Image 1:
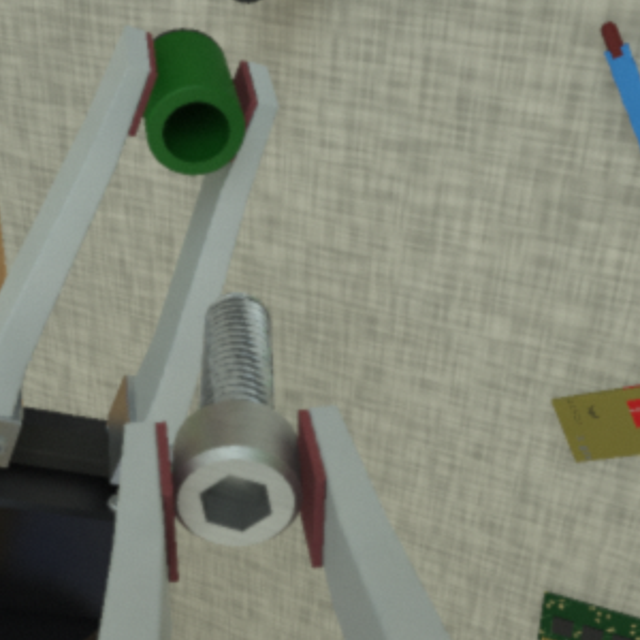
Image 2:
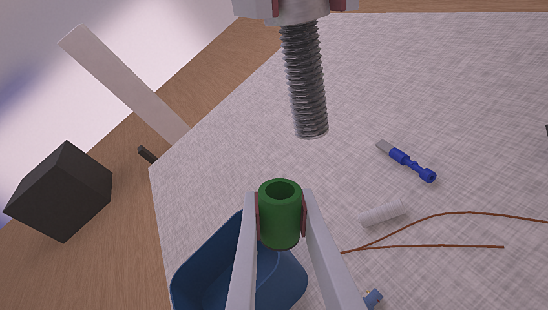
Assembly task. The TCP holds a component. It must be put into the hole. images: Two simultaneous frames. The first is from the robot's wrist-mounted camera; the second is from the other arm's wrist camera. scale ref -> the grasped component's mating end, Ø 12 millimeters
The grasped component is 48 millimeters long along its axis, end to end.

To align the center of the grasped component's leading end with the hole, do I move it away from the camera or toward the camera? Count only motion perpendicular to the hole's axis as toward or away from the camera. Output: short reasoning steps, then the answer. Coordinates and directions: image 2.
Image 2: tip at (312, 132), hole at (279, 190)
Image 1: tip at (237, 318), hole at (196, 132)
Let g be the gap along the axis, d the offset away from image 2's camera, and s the offset to the right in image 2
s ≈ 11.6 mm
In image 2 it looks 19.5 mm out along the axis: 0.8 g + 0.6 d - 0.03 s = 19.5
In image 1 it looks 33.2 mm out along the axis: 0.48 g - 0.68 d + 0.55 s = 33.2
Solving: g = 35.6 mm, d = -14.3 mm
=> away
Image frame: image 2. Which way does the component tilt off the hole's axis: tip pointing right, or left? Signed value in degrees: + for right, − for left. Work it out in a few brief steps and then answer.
Tip at (312, 132)
30 mm back along its center line: (299, 40)
If it were straight, that would be at (317, 39)
The difference has a component of 17.7 px left
At about 3.44 px/mm, that's 17.7 / 3.44 = 5.1 mm
Its rear end leans asin(5.1 / 30) = 10° that way, so its tip points right
=> 10
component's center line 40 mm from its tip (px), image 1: (236, 467)
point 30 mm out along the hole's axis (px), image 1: (214, 216)
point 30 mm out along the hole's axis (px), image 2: (280, 128)
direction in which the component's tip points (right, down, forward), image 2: [0.17, 0.86, 0.48]
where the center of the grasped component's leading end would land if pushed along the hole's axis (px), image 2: (307, 213)
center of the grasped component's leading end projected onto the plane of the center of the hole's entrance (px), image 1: (213, 211)
